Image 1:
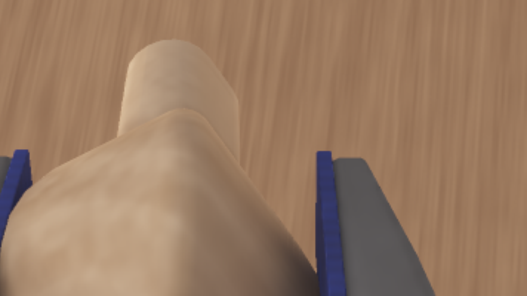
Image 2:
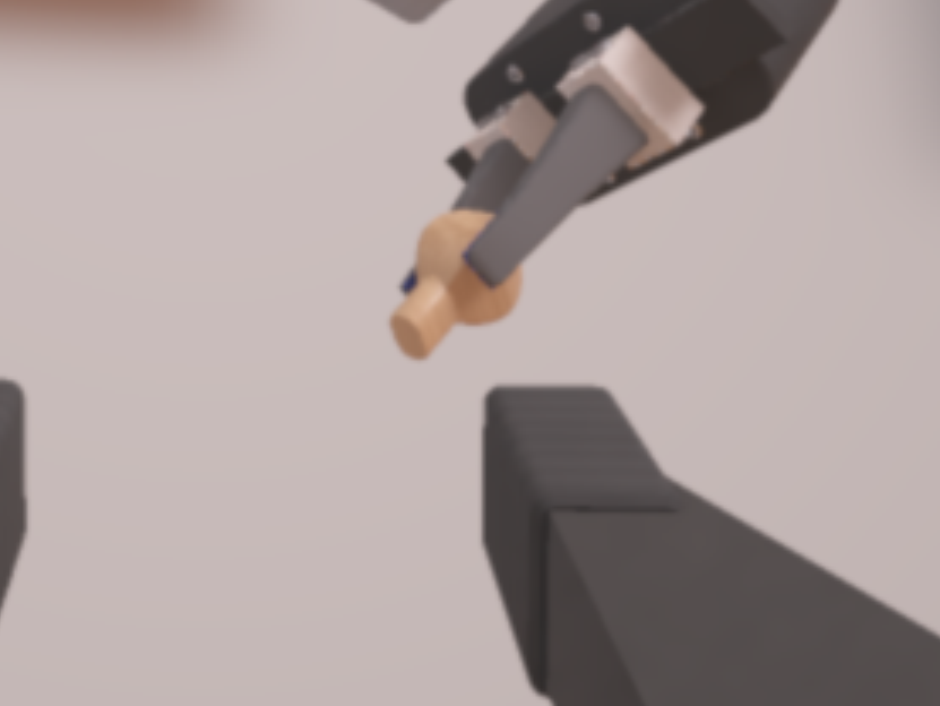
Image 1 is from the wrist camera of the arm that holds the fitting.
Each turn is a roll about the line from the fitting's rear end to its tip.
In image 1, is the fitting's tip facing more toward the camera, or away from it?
away

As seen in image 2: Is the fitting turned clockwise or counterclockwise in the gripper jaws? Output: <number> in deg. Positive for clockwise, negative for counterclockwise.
30

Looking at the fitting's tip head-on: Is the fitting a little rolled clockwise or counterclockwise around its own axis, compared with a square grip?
clockwise
